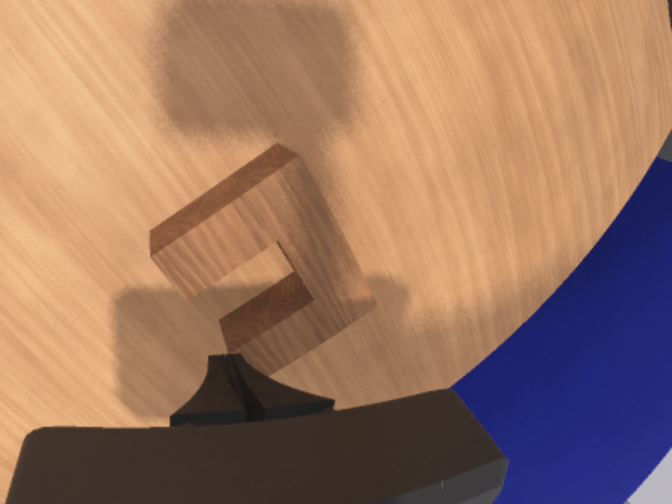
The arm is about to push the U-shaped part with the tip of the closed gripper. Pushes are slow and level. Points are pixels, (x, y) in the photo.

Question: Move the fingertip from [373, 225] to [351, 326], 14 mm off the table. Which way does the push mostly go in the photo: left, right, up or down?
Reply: down

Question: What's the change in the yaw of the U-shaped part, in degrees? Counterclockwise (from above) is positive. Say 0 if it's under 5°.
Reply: -18
